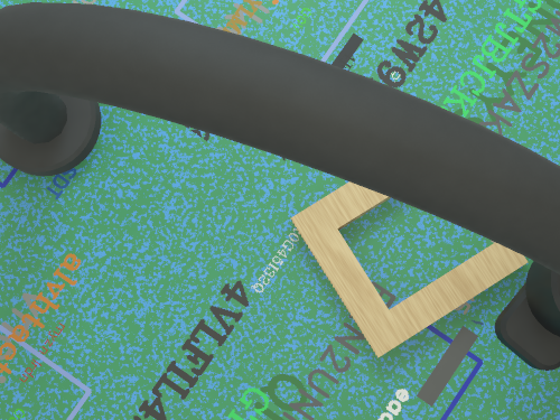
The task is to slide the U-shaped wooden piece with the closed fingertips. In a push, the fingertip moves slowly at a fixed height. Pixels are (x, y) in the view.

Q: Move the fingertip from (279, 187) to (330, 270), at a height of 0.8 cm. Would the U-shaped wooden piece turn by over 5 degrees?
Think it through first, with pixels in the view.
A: In the view, it goes mostly down.
The center of mass is at (395, 249).
The push's line passes left of the center of mass.
Pushing down, left of the center of mass, turns it counterclockwise.
Answer: Yes.
